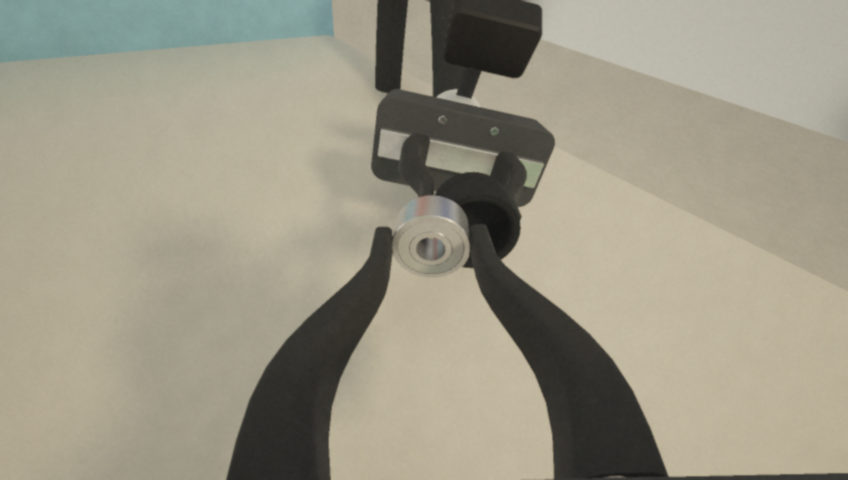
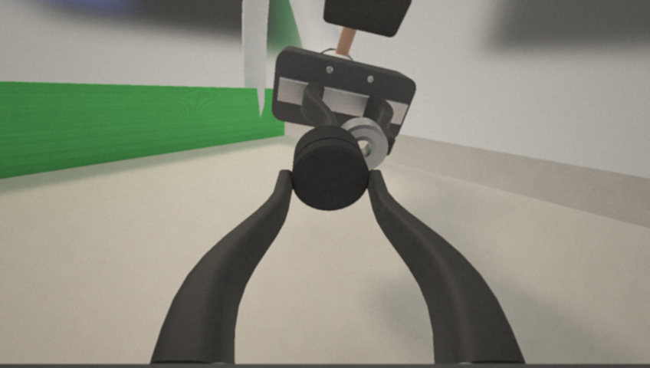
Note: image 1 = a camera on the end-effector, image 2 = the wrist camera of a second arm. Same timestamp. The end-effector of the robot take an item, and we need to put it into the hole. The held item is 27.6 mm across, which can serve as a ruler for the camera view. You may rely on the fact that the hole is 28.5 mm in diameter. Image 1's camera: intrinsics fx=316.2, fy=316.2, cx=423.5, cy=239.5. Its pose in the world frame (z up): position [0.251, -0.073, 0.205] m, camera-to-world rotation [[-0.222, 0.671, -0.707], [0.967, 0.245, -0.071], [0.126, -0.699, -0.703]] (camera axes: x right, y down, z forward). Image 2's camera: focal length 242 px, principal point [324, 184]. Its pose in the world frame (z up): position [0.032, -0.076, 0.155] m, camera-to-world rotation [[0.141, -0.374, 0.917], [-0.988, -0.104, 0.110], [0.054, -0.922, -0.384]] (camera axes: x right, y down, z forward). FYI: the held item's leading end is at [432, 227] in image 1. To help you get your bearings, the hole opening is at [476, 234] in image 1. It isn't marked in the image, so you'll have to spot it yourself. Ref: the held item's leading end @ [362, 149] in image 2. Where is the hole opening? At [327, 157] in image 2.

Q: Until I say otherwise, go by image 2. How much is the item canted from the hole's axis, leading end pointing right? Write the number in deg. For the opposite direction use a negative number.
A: -2.0
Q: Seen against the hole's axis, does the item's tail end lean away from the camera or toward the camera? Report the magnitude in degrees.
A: Away, 4.4°
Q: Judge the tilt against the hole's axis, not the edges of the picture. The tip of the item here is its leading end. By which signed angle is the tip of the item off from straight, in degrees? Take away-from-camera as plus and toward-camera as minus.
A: -4.4°
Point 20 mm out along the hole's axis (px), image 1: [485, 264]
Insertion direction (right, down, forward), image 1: [-0.01, -0.55, 0.83]
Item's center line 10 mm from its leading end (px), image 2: [359, 143]
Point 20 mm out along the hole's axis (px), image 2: [325, 141]
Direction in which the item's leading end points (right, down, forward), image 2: [0.00, 0.51, -0.86]
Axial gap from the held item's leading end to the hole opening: 3.7 mm
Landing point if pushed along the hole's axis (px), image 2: [363, 152]
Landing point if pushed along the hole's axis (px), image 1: [431, 222]
